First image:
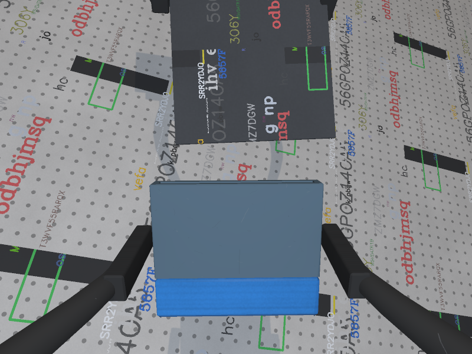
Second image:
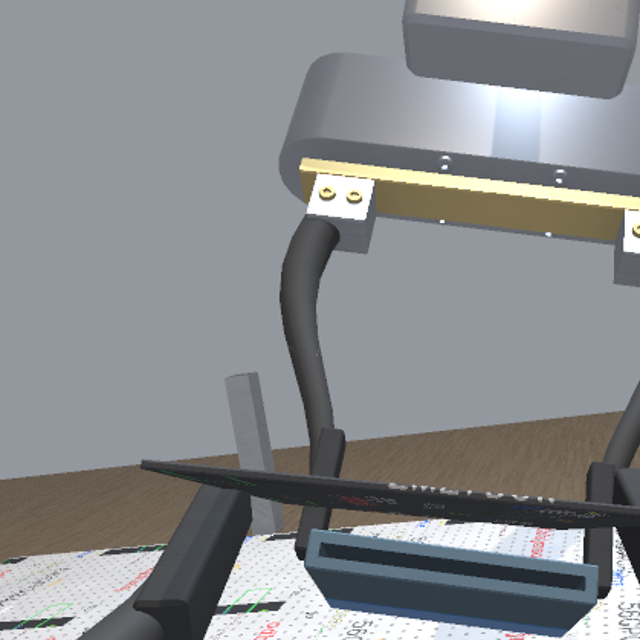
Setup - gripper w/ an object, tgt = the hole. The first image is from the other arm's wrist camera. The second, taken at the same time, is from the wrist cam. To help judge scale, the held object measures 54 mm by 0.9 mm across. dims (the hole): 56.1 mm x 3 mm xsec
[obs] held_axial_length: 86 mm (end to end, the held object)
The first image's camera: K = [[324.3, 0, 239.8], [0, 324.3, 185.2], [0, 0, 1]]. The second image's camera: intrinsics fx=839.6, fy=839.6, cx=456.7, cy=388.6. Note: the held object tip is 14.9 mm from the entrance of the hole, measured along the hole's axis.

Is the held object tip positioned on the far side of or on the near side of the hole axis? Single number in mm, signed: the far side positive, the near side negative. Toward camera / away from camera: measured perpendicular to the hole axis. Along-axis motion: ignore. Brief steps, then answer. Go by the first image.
The first image: tip at [256, 141], hole at [236, 182]
The second image: tip at [423, 514], hole at [452, 566]
Let g be the gap along the axis, d the offset away from the first image's camera, and s the offset to the right in the first image
s ≈ 6.9 mm
In the first image it looks 13.6 mm out along the axis: 0.98 g + 0.18 d - 0.01 s = 13.6
In the second image it looks 9.3 mm out along the axis: 0.21 g - 0.98 d + 0.05 s = 9.3
Solving: g = 15.0 mm, d = -5.9 mm
So: -5.9
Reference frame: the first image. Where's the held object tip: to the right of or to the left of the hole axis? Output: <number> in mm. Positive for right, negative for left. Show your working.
Tip at [256, 141], hole at [236, 182]
Gap along the axis ≈ 14.9 mm
Pushed straight in, it lands at [256, 185]
Its miss has a component of 19.5 px right
Scale that way ≈ 2.82 px/mm
Offset = 19.5 / 2.82 = 6.9 mm
So: 6.9
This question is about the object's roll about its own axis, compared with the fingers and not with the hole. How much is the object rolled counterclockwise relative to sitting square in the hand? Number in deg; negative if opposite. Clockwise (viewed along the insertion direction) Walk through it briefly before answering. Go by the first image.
Across its tip, its midline runs from [179, 144] to [331, 138]
Square in the fingers, that would run from [179, 143] to [328, 139]
So it's rolled about 6° clockwise
So: -6
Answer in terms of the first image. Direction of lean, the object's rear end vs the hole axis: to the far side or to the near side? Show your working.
If it were straight, the object would be seen about 87° from end-on
It's seen about 100° from end-on
Its rear end leans 100 - 87 = 13° to the far side, so its tip points to the near side
So: Far side
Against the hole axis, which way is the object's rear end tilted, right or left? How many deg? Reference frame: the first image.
Left, 3 degrees
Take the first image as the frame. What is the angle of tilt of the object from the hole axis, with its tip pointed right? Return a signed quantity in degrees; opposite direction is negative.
3
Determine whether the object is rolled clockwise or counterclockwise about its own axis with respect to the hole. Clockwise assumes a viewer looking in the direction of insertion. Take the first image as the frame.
Counterclockwise
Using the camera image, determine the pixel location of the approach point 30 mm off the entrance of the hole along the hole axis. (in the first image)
[236, 96]
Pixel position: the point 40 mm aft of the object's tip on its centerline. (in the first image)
[250, 25]
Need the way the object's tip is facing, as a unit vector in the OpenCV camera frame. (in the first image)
[0.05, 1.00, -0.05]
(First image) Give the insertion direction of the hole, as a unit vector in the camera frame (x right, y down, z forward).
[0.01, 0.98, 0.19]
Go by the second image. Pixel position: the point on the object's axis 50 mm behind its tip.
[424, 505]
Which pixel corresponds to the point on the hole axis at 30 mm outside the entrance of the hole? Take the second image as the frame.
[455, 530]
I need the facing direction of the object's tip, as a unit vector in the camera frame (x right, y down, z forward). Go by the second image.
[-0.04, 0.17, 0.98]
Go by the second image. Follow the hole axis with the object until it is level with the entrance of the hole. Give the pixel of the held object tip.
[424, 533]
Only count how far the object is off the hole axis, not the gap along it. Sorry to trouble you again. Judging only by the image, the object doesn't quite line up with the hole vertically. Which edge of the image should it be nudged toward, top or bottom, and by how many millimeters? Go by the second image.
Bottom, 7.0 mm
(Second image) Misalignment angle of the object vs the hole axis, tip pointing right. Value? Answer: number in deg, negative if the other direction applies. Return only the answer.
-1
